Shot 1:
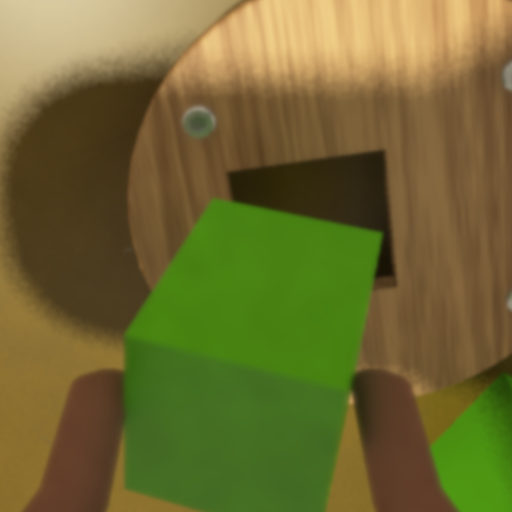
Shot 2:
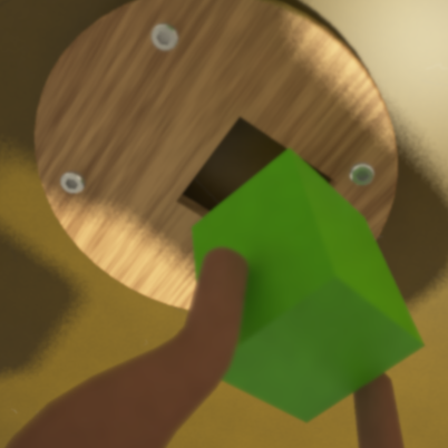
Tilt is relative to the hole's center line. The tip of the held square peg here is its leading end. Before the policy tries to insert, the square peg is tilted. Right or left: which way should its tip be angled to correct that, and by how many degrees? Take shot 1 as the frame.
Left, 16 degrees
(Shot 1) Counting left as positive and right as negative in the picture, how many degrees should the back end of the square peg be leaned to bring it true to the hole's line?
-16°
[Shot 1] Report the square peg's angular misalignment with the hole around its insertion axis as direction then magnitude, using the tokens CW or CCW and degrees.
CW 14
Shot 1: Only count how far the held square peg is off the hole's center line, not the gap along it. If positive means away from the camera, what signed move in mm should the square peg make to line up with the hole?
-3 mm
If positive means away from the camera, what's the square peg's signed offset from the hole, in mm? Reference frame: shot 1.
+3 mm
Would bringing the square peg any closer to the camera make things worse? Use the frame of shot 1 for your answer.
No
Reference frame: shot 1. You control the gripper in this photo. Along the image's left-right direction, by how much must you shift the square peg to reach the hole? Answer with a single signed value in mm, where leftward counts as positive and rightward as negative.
-5 mm
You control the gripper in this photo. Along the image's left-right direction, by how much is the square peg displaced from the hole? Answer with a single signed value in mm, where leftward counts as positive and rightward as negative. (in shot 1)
+5 mm
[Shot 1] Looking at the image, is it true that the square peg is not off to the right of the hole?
Yes
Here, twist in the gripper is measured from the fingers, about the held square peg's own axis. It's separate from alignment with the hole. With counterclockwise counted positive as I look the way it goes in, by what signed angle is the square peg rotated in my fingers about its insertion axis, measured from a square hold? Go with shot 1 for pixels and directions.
-4°
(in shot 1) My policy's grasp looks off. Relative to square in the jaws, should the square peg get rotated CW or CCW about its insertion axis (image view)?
CCW
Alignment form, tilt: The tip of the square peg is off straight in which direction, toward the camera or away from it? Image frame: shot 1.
The tip is off straight by 2° toward the camera.
